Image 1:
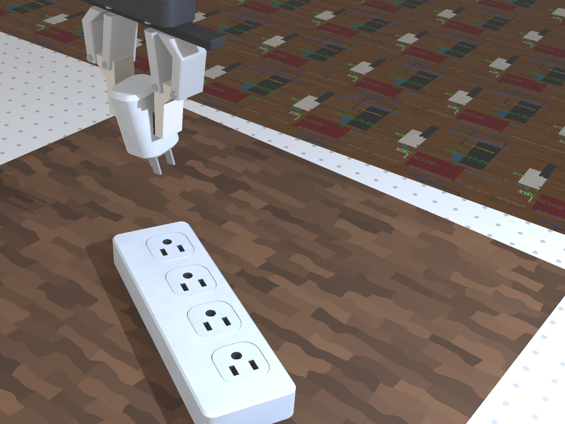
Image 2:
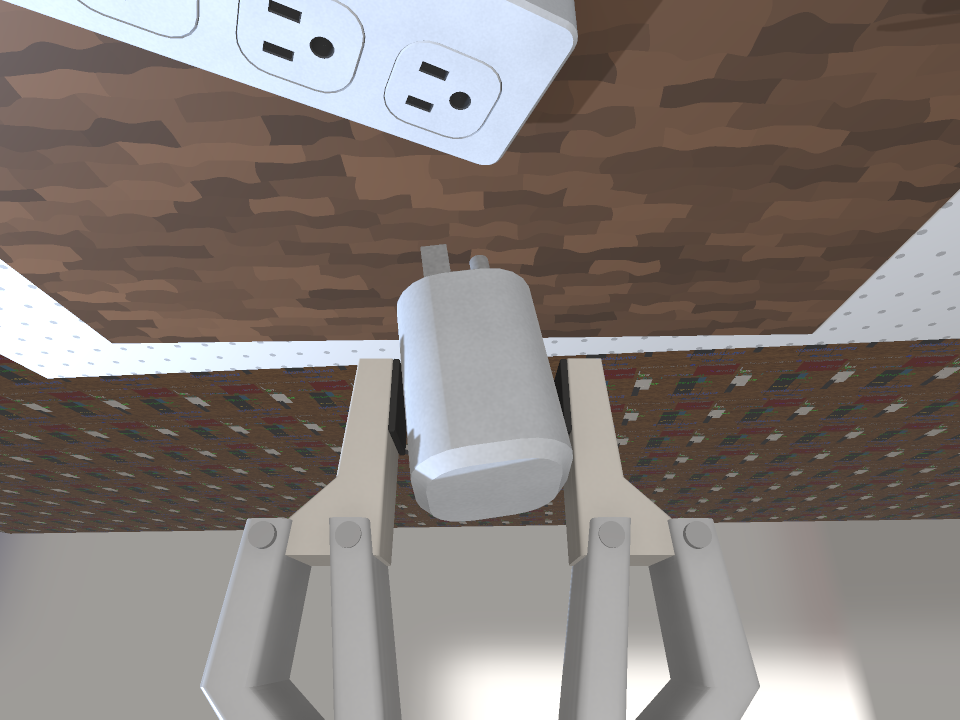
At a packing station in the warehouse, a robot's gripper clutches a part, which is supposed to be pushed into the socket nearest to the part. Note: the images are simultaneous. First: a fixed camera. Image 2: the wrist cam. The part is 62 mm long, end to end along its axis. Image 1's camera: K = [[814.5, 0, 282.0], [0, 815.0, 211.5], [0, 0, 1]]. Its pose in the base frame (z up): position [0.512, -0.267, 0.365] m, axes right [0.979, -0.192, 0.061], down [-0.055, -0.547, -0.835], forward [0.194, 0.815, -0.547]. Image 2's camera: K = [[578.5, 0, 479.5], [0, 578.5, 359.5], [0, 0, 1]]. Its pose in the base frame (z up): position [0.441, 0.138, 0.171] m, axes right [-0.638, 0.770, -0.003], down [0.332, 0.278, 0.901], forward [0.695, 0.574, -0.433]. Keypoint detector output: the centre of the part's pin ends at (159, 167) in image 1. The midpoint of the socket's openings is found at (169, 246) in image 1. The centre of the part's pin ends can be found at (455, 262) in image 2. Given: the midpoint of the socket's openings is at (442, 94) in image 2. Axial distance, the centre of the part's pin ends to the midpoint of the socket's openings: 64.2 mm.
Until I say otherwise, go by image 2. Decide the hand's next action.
Swing the part's rear end 8° left and 11° to the far side, pivoting on its tip. Roll it 25° clockwise, as seen from its rear end. Move the part 5.2 mm left and 3.3 mm to the far side. Then push it straight in.
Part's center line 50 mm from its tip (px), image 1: (140, 101)
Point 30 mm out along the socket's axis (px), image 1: (169, 211)
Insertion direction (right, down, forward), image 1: [-0.06, 0.84, 0.55]
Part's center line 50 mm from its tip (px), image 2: (485, 437)
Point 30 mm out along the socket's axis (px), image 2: (439, 168)
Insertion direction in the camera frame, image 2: [0.00, -0.90, 0.43]
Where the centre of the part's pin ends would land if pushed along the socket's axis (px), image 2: (460, 85)
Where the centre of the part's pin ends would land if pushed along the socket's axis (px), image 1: (161, 244)
